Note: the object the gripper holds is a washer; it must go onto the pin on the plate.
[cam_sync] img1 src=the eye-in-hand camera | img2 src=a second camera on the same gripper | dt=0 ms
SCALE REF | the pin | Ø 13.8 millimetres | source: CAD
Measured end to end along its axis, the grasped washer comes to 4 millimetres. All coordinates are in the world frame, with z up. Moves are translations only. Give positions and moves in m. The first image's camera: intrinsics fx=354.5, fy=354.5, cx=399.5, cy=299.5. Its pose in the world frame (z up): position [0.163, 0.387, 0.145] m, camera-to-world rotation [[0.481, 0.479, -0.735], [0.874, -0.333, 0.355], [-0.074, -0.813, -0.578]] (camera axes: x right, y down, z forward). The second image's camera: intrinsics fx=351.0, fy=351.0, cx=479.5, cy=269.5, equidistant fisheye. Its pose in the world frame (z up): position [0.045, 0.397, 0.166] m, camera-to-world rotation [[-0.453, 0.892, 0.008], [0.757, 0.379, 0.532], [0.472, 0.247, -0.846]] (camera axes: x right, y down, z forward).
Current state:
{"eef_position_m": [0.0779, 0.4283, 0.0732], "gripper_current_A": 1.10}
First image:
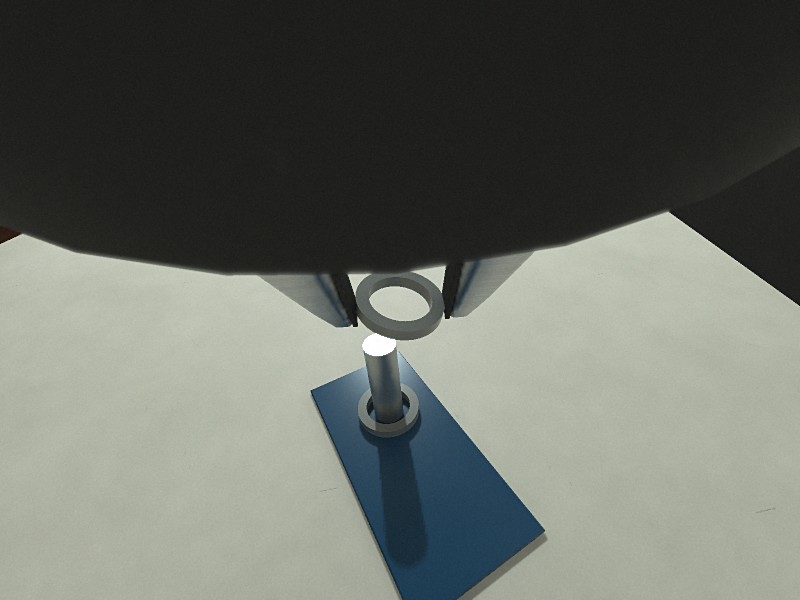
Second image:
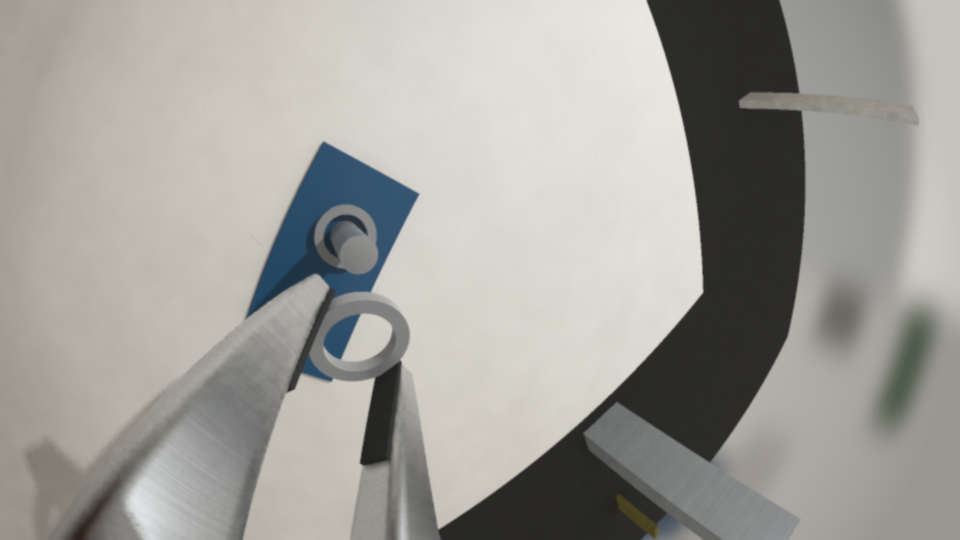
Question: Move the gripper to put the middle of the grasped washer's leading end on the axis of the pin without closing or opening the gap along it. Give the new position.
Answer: [0.0604, 0.4261, 0.0732]
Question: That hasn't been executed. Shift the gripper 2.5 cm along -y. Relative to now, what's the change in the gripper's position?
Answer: [0.0000, -0.0250, 0.0000]
